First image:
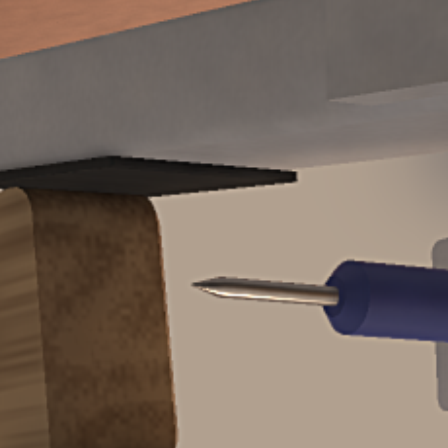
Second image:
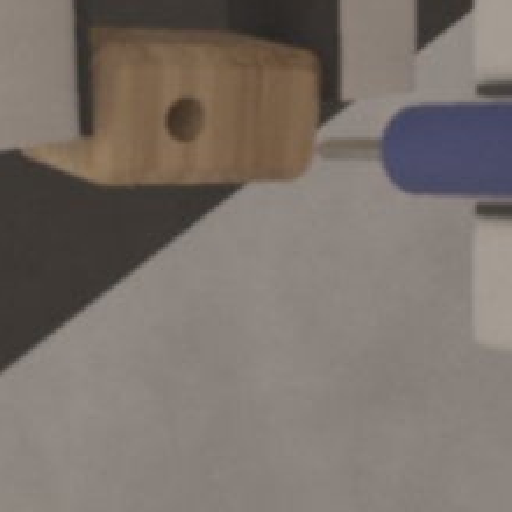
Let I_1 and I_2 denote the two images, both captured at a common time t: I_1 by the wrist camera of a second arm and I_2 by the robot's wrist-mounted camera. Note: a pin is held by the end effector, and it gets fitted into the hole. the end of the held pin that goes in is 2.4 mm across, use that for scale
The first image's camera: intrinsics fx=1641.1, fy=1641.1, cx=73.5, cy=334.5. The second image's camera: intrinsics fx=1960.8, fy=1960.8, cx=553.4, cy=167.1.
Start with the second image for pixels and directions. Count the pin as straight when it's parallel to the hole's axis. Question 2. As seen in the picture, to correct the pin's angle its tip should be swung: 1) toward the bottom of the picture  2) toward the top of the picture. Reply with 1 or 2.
2
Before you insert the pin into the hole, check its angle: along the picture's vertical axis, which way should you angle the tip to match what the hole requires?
Up
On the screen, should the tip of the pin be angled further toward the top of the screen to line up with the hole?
Yes
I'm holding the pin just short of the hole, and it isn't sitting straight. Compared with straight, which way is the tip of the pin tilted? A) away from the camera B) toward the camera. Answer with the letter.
A
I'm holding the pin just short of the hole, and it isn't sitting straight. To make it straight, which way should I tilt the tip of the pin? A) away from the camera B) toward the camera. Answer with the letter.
B
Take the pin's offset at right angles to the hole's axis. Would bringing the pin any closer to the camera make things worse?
No
